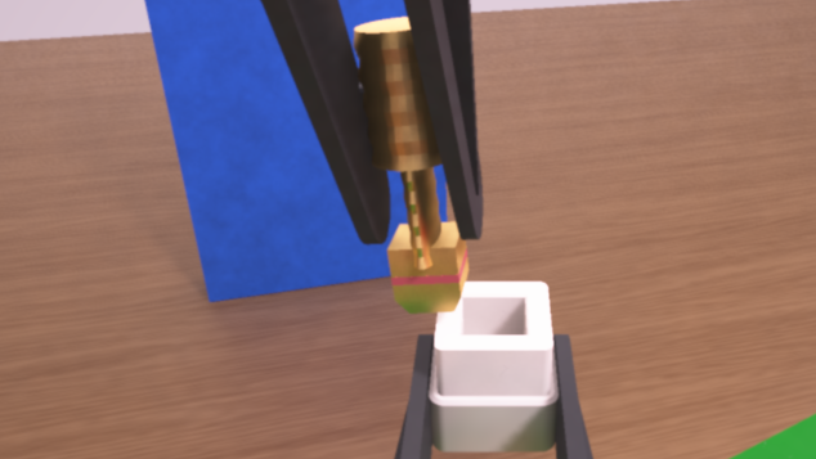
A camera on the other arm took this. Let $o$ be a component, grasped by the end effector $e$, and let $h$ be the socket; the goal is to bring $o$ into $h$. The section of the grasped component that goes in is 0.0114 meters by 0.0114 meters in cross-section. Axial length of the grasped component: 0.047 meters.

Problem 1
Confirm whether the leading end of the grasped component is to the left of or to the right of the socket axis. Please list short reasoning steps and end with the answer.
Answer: Tip at (435, 302), socket at (493, 314)
Gap along the axis ≈ 2.7 mm
Pushed straight in, it lands at (436, 314)
Its miss has a component of 57.7 px left
Scale that way ≈ 5.58 px/mm
Offset = 57.7 / 5.58 = 10.3 mm
Answer: left
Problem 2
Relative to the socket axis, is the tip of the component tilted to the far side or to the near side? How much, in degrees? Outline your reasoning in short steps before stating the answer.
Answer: If it were straight, the component would be seen about 54° from end-on
It's seen about 64° from end-on
Its tail end leans 64 - 54 = 10° to the far side, so its tip points to the near side
Answer: 10° to the near side
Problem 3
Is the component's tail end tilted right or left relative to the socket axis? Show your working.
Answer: Tip at (435, 302)
30 mm back along its center line: (413, 135)
If it were straight, that would be at (427, 145)
The difference has a component of 14.9 px left
At about 6.37 px/mm, that's 14.9 / 6.37 = 2.3 mm
Its tail end leans asin(2.3 / 30) = 4° that way, so its tip points right
Answer: left
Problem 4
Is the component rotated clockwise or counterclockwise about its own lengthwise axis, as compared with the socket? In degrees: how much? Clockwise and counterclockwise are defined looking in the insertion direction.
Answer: 4° clockwise
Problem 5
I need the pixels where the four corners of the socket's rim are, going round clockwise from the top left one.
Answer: (462, 295), (525, 295), (527, 334), (460, 334)
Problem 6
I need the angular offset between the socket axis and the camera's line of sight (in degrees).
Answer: 53
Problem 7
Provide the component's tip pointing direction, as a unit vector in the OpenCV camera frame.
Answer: [0.08, 0.88, 0.46]
